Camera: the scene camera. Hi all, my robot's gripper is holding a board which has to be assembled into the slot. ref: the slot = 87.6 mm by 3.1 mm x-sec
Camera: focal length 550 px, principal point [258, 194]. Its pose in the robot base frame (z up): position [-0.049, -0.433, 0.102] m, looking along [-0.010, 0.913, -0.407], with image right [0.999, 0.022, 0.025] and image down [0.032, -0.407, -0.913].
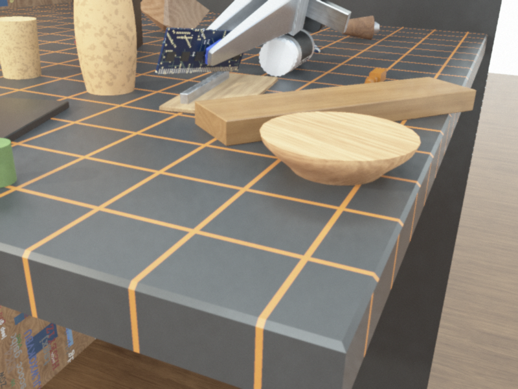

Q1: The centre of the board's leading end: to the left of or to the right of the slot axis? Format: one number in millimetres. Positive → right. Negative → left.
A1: -5

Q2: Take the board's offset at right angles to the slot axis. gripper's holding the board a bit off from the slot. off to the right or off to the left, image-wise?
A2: to the left

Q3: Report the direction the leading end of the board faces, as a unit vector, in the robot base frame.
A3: [-0.31, 0.10, -0.95]

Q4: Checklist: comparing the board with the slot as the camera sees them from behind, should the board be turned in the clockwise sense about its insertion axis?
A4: No

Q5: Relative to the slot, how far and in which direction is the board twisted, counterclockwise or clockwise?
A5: It's twisted 25° clockwise.

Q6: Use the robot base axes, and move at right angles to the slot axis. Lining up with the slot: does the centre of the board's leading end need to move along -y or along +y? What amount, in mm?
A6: Hard to tell from this view: probably between 7 mm -y and 6 mm +y. I'd look again from closer, or from another side.

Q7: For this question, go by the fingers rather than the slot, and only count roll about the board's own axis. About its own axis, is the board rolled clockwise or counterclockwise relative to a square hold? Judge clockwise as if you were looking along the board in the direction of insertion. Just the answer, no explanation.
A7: Clockwise

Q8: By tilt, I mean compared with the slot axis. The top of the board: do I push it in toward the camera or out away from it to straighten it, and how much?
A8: Out away from the camera, 8 degrees

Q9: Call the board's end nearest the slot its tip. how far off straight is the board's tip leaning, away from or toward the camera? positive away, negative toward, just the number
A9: +8°

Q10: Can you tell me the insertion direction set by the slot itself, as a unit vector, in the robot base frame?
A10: [0.00, 0.00, -1.00]

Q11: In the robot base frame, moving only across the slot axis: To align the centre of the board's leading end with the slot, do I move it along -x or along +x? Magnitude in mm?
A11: +x, 5 mm

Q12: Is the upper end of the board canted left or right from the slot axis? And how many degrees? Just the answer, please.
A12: Right, 17°

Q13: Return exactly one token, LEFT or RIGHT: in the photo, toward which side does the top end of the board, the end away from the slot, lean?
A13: RIGHT

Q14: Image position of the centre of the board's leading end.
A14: [199, 72]

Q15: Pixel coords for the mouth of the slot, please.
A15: [206, 80]

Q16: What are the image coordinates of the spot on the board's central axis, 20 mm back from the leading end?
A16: [207, 46]

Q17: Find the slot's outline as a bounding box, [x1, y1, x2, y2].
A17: [183, 69, 226, 93]

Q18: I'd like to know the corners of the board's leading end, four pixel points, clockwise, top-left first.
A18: [157, 73], [234, 70], [236, 71], [158, 74]

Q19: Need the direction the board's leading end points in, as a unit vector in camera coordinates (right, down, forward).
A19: [-0.33, 0.81, 0.48]

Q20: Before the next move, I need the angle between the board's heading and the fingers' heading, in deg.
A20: 69°

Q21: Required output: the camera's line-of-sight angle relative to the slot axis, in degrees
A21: 78°

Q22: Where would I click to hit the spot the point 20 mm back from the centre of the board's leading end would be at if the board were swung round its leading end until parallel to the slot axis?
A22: [199, 44]

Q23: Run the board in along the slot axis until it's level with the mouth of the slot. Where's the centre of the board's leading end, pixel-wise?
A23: [199, 80]
